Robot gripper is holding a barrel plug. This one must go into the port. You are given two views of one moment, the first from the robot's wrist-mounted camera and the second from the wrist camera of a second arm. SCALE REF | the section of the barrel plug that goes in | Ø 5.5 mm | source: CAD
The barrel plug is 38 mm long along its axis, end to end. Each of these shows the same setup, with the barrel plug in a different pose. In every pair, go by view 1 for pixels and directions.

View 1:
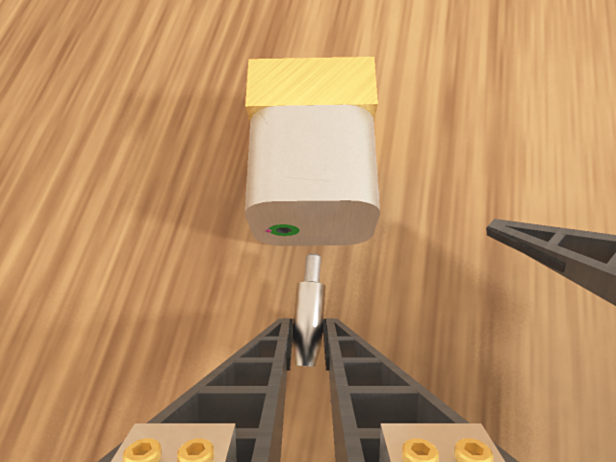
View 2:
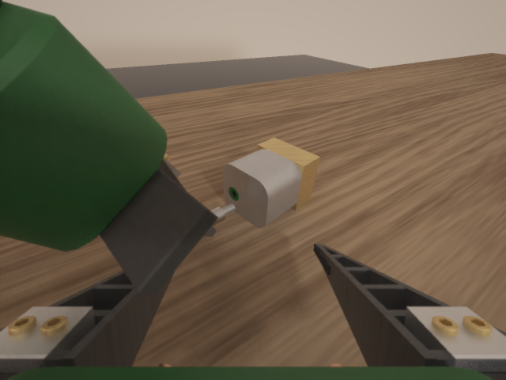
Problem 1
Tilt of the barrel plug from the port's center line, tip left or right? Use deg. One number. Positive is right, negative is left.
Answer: 4.6
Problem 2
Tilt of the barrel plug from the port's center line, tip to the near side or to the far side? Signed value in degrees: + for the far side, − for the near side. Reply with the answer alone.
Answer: -1.9
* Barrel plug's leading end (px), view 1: (313,255)
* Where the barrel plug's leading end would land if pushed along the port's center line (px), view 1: (313,230)
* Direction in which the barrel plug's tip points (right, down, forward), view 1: [0.08, -0.94, 0.34]

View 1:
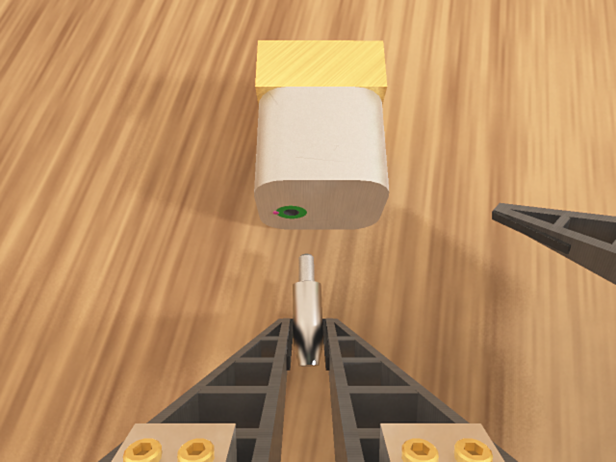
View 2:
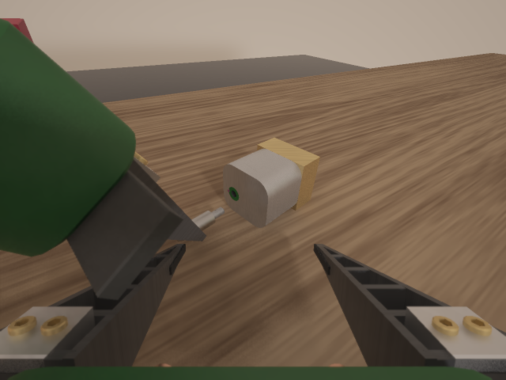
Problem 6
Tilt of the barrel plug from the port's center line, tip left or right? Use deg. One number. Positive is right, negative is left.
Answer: -1.5
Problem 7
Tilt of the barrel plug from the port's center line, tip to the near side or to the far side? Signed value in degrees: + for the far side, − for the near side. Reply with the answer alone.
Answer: 0.8
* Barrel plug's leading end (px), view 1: (306,255)
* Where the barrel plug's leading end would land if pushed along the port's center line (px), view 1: (306,216)
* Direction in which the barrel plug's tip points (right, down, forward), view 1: [-0.03, -0.92, 0.38]

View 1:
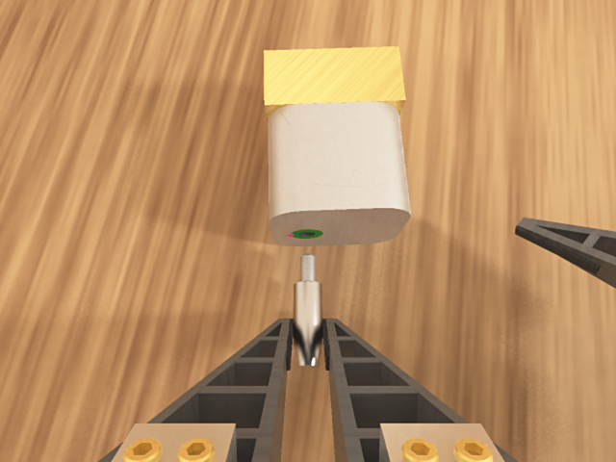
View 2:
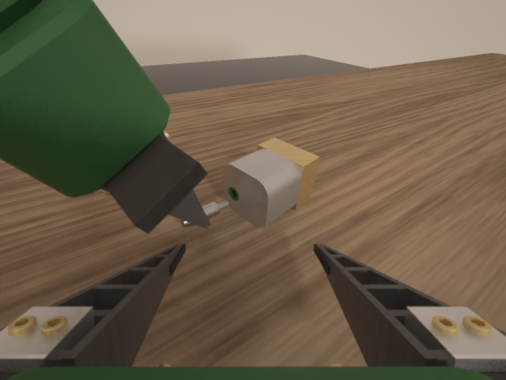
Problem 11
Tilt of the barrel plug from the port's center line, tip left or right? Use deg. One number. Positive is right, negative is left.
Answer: 2.2
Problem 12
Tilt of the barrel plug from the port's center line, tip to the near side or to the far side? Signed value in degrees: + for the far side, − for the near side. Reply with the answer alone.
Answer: 4.9
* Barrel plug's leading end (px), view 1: (307,255)
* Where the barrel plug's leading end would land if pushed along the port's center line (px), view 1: (307,238)
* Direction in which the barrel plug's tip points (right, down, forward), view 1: [0.00, -0.93, 0.37]

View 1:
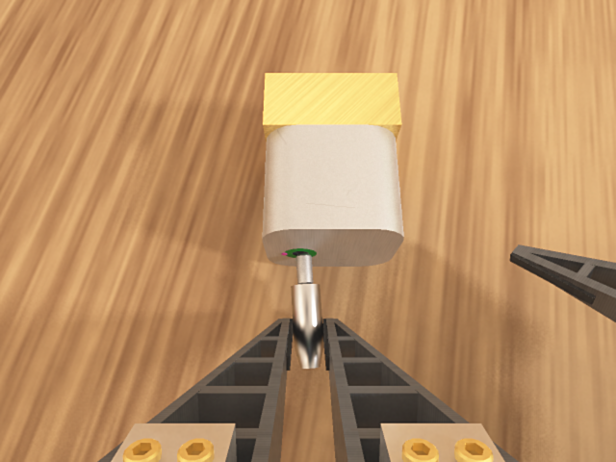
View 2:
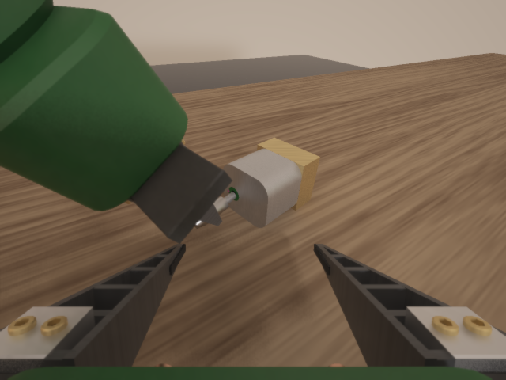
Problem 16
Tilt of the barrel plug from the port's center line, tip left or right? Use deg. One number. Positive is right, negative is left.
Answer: -3.6
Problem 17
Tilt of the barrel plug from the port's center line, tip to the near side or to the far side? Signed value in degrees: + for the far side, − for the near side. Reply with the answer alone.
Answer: -6.9
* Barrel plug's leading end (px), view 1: (303,254)
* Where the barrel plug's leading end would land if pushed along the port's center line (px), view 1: (303,253)
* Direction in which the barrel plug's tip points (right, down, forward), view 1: [-0.06, -0.97, 0.23]

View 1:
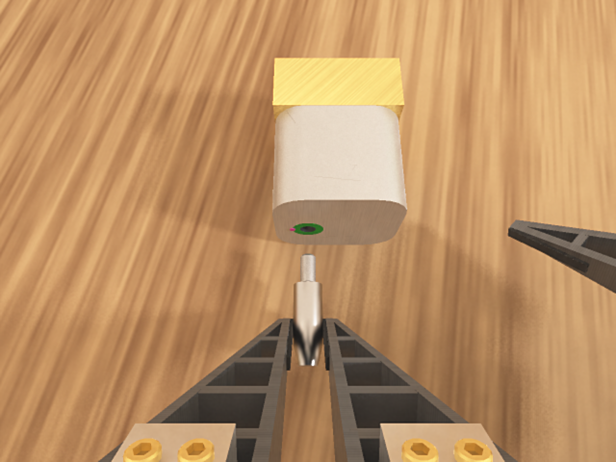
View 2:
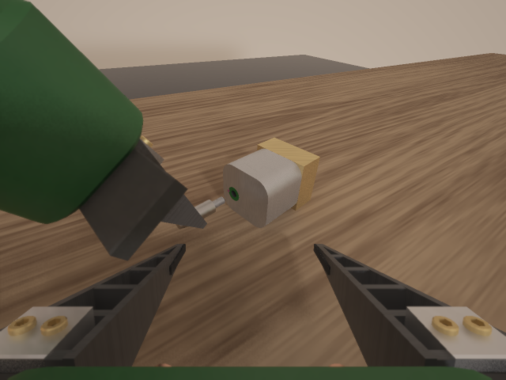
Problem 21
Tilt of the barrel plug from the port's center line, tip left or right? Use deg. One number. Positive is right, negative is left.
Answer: 0.0
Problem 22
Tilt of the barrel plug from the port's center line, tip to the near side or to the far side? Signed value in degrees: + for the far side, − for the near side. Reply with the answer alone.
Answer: 0.0
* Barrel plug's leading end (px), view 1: (307,255)
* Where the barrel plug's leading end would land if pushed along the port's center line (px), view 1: (307,229)
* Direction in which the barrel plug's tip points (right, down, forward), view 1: [0.00, -0.93, 0.37]

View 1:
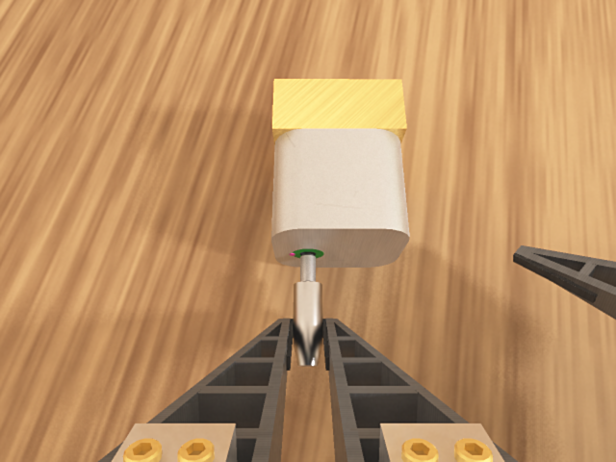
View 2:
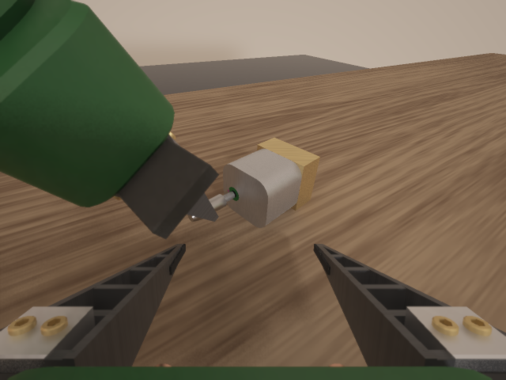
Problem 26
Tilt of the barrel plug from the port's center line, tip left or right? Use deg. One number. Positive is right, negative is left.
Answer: -0.1
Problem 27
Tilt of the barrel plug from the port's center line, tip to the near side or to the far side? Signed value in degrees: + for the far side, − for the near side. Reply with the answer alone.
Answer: 0.0
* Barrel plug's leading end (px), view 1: (308,255)
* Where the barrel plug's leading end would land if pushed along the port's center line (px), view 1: (308,253)
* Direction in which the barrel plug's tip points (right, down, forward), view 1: [0.00, -0.93, 0.37]
